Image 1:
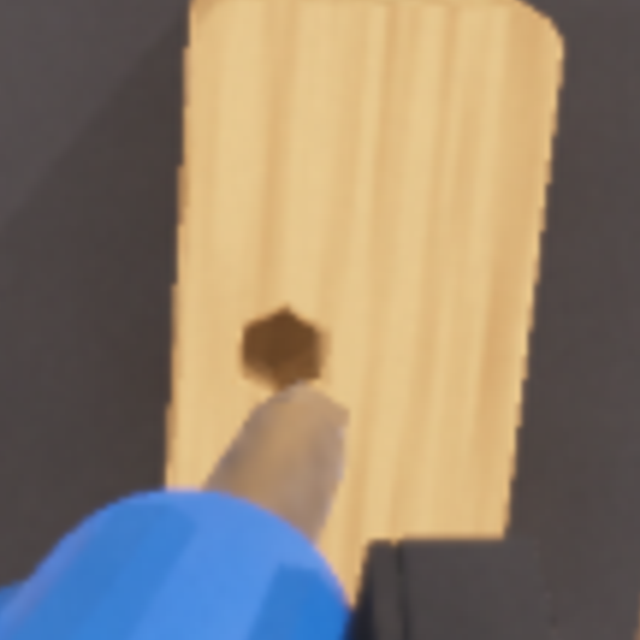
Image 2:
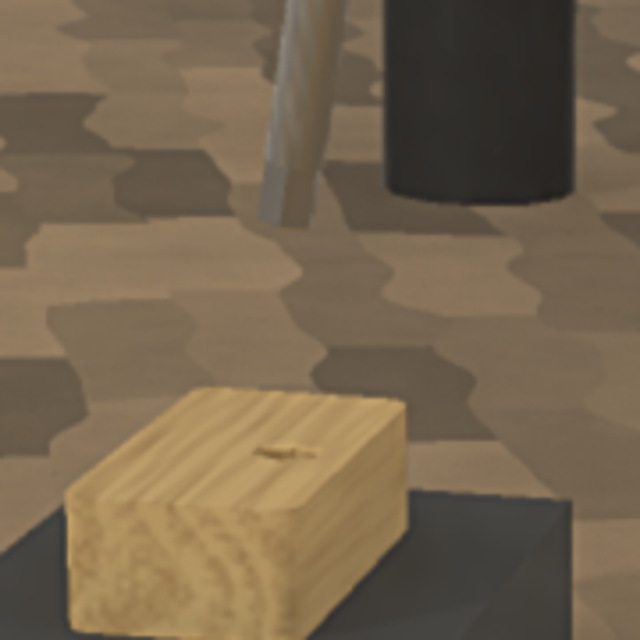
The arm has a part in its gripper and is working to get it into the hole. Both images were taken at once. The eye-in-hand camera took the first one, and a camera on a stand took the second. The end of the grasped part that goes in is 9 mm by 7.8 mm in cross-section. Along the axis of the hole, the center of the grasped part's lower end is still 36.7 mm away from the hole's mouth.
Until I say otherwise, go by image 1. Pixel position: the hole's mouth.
[282, 356]

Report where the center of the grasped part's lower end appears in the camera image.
[301, 432]

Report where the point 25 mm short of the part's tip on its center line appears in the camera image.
[266, 502]

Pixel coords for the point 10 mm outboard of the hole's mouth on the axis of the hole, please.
[289, 386]

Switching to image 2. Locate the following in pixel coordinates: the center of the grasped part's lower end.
[285, 221]

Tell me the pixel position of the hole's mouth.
[287, 451]

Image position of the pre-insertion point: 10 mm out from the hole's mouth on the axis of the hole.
[286, 388]

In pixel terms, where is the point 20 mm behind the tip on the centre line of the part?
[304, 96]

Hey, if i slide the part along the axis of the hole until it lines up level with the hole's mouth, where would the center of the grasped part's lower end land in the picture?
[289, 459]

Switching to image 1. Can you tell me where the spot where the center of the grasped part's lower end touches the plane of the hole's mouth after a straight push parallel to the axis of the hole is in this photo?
[270, 311]

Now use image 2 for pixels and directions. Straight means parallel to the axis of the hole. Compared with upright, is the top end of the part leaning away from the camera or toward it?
toward

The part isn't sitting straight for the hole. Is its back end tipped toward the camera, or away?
Toward

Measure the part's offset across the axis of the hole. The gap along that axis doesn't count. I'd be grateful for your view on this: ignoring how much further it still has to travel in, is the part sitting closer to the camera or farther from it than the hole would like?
closer

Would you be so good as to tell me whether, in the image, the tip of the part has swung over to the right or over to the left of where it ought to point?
It has swung 9° over to the left.

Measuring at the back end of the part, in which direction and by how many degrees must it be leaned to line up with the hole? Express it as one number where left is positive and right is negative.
+9°
